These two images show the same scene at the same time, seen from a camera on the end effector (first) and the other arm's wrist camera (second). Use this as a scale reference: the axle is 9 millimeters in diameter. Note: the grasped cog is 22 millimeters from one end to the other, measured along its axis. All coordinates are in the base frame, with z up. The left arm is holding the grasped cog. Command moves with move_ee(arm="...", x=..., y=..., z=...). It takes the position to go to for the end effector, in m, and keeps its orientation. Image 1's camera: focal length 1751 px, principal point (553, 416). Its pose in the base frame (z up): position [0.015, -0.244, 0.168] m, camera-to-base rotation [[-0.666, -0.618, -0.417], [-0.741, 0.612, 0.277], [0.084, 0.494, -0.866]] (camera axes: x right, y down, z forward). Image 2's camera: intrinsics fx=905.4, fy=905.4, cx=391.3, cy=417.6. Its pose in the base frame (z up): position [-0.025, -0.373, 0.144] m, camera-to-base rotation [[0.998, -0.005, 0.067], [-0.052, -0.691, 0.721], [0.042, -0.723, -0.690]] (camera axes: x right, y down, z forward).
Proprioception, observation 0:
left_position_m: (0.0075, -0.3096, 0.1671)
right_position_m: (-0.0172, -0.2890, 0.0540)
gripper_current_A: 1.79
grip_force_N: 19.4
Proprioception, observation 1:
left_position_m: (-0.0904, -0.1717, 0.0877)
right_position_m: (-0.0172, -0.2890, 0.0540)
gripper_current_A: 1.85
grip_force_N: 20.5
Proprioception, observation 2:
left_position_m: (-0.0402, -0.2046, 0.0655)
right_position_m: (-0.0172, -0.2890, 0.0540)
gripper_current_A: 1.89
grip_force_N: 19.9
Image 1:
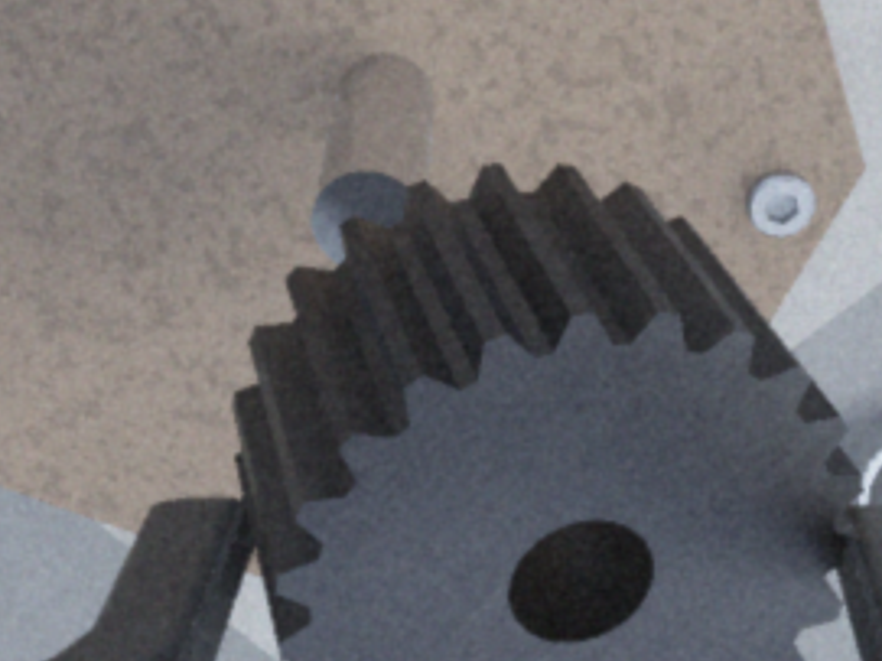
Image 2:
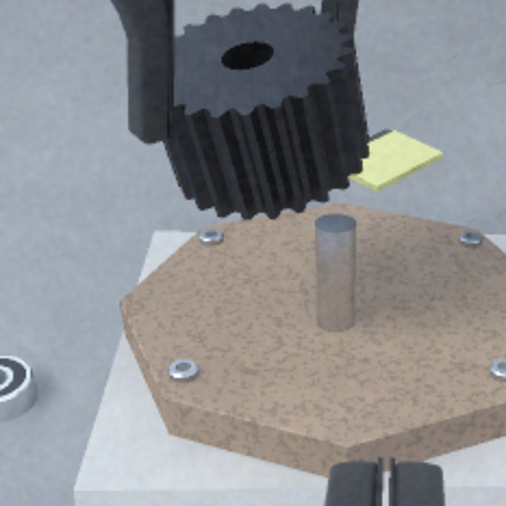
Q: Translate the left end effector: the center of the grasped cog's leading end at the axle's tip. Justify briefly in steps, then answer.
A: Now at (-0.0402, -0.2046, 0.0655)
Move by (0.0124, 0.0012, -0.0155)
x: -0.0402 + 0.0124 = -0.0278
y: -0.2046 + 0.0012 = -0.2034
z: 0.0655 - 0.0155 = 0.0500
Final answer: move_ee(arm="left", x=-0.0278, y=-0.2034, z=0.0500)

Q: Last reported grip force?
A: 19.9 N

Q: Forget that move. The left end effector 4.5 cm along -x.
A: move_ee(arm="left", x=-0.0852, y=-0.2046, z=0.0655)
